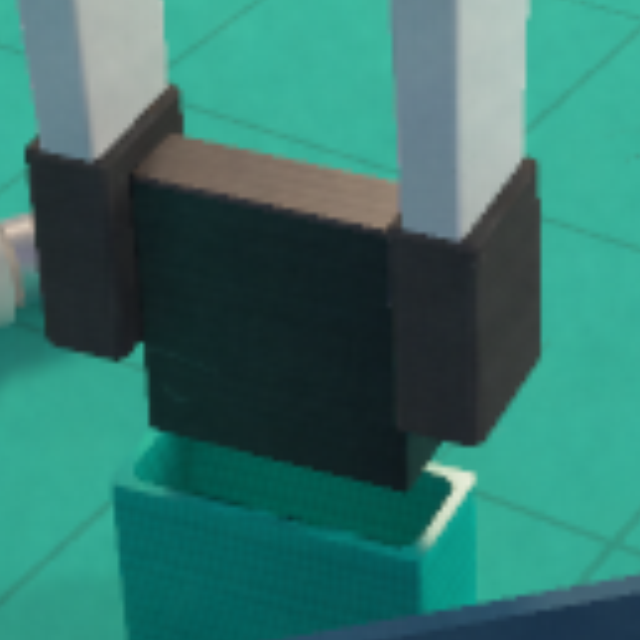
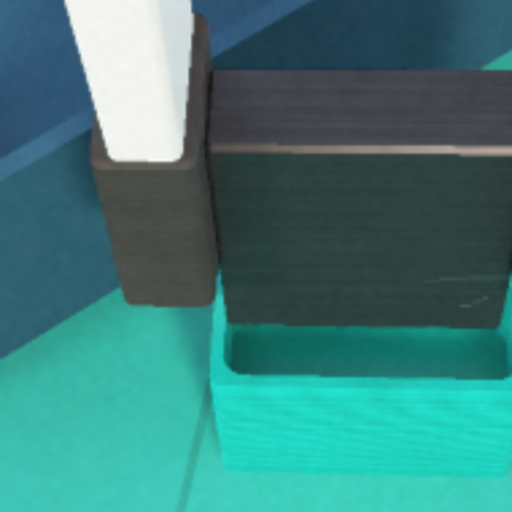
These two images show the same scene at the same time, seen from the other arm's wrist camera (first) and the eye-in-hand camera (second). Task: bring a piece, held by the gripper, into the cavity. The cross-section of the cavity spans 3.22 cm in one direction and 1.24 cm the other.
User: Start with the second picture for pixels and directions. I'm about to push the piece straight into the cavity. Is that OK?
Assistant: Yes. It's lined up and straight, so guide it straight in.
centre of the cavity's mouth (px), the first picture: [292, 478]
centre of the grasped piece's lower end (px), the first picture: [294, 438]
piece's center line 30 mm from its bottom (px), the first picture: [281, 187]
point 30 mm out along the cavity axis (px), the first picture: [277, 233]
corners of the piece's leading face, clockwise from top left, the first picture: [190, 386], [437, 447], [405, 493], [153, 429]
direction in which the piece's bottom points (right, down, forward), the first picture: [0.01, 0.86, 0.52]
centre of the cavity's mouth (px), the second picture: [370, 327]
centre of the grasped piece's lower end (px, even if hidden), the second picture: [363, 292]
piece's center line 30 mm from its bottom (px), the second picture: [371, 112]
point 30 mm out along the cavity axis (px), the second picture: [381, 162]
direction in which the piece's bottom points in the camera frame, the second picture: [0.05, 0.38, 0.92]
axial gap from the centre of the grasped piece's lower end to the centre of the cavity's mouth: 0.006 m
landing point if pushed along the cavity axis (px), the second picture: [361, 320]
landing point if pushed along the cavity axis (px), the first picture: [297, 485]
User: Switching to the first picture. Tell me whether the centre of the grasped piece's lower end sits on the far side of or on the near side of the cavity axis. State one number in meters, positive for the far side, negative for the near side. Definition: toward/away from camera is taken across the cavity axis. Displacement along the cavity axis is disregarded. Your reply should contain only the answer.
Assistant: -0.001
